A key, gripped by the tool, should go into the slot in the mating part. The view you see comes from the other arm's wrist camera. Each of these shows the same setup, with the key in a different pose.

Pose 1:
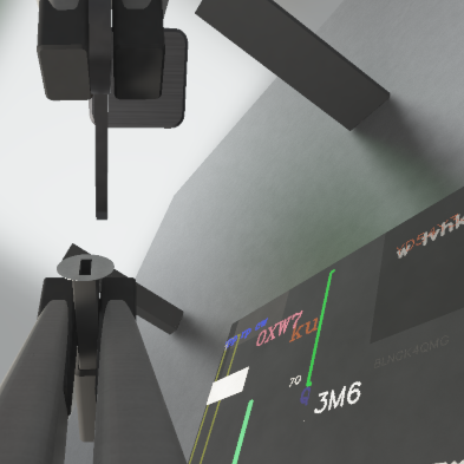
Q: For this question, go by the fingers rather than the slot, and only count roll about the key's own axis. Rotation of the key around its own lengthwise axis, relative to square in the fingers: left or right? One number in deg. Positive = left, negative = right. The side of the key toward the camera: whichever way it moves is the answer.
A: 0
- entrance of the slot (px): [85, 267]

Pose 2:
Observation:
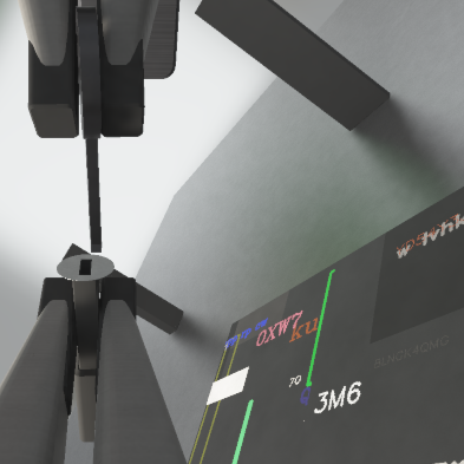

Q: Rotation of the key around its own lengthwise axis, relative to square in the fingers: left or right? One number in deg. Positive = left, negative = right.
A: -5
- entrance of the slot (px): [85, 267]

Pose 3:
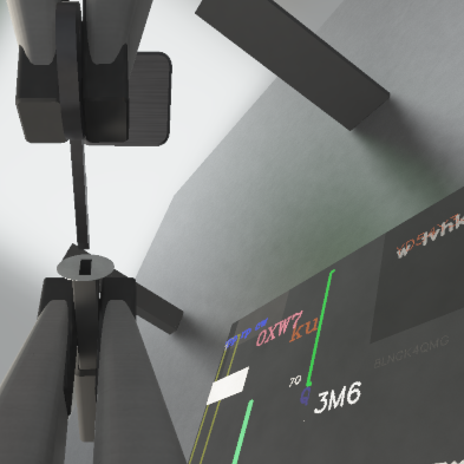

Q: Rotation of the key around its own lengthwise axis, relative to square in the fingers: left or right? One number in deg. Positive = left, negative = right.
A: 0
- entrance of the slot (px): [85, 267]
